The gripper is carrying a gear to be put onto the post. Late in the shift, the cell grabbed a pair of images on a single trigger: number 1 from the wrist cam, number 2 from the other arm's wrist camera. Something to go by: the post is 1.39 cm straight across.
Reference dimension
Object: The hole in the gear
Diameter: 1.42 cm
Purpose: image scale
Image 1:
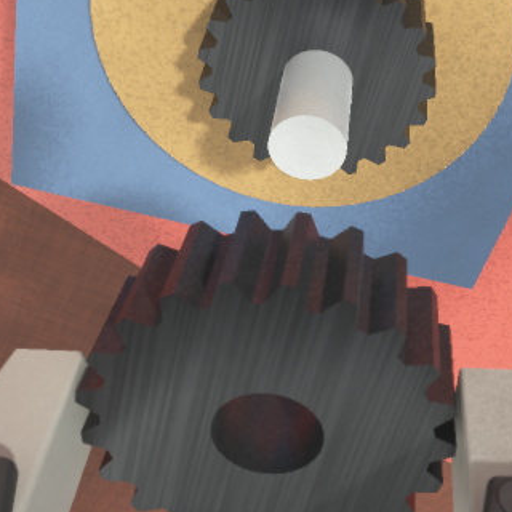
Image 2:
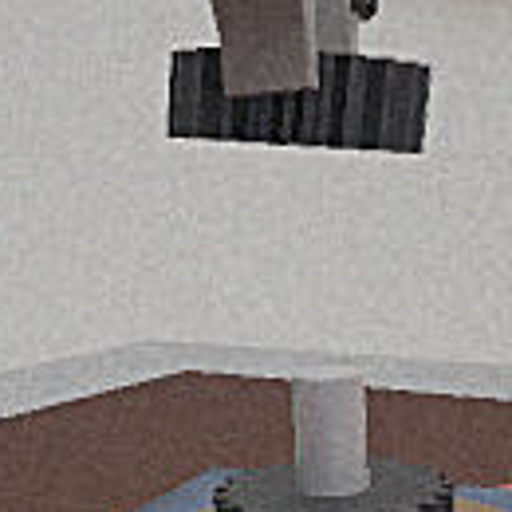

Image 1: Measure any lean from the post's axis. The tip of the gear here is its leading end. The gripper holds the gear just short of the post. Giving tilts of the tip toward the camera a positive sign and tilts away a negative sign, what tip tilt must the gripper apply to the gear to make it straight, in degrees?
+7.1°

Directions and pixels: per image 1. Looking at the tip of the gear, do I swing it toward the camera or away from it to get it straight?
Toward

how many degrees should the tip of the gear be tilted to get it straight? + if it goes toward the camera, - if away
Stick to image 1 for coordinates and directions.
+7.1°

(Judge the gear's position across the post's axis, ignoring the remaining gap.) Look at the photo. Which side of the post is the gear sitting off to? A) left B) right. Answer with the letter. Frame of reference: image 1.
B

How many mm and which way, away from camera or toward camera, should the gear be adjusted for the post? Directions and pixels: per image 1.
4.5 mm toward the camera.

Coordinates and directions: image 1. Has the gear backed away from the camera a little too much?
Yes

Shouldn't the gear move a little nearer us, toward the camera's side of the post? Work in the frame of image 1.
Yes

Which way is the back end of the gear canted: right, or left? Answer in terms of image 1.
It's canted left.

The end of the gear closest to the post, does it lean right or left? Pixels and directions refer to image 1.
It leans right.

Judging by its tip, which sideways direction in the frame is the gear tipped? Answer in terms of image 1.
Right
